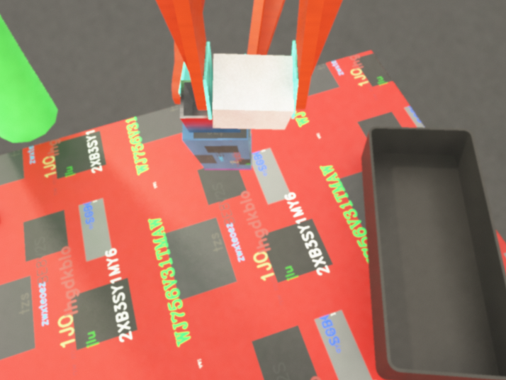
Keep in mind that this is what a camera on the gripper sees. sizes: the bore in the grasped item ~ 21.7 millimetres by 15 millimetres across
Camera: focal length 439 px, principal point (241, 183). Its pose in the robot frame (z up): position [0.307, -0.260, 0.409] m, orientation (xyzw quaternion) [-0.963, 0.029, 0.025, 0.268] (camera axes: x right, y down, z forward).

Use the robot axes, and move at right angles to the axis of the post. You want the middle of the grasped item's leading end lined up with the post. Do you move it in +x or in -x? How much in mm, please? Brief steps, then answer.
Move right ≈ -13.3 mm, along [0.99, 0.14, 0.06]
Move away from the camera ≈ 6.0 mm, along [-0.15, 0.90, 0.40]
x: -13.3 × 0.99 + 6.0 × -0.15 = -14.1 mm
So: -x, 14.1 mm

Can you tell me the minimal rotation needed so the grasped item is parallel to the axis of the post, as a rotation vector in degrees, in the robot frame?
[3, -5, -2]

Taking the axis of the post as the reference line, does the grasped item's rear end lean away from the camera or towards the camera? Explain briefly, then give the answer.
Leading end at (249, 104)
10 mm back along its center line: (251, 93)
If it were straight, that would be at (248, 94)
The difference has a component of 1.1 px away from the camera
At about 2.98 px/mm, that's 1.1 / 2.98 = 0.4 mm
Its rear end leans asin(0.4 / 10) = 2° that way, so its leading end points towards the camera
So: away

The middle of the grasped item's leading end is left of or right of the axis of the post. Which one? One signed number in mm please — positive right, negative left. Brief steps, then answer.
Leading end at (249, 104), post at (209, 98)
Gap along the axis ≈ 2.8 mm
Pushed straight on, it lands at (249, 106)
Its miss has a component of 37.4 px right
Scale that way ≈ 2.82 px/mm
Offset = 37.4 / 2.82 = 13.3 mm
So: 13.3

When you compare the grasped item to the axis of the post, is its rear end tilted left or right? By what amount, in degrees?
right, 6°

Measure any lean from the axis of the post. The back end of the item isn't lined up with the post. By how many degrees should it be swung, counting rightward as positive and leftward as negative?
-6°

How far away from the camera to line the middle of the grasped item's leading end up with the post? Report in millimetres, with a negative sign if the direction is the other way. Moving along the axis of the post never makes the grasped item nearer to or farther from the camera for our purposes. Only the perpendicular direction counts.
6.0

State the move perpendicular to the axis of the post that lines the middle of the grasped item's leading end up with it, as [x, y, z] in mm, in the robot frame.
[-14.0, 3.6, 1.6]

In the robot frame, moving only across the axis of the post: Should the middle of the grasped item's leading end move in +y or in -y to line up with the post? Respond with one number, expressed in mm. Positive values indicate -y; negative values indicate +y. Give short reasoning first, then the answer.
Move right ≈ -13.3 mm, along [0.99, 0.14, 0.06]
Move away from the camera ≈ 6.0 mm, along [-0.15, 0.90, 0.40]
y: -13.3 × 0.14 + 6.0 × 0.9 = 3.5 mm
So: -3.5

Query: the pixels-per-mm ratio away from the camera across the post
2.7

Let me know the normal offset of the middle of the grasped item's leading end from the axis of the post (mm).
14.6 mm
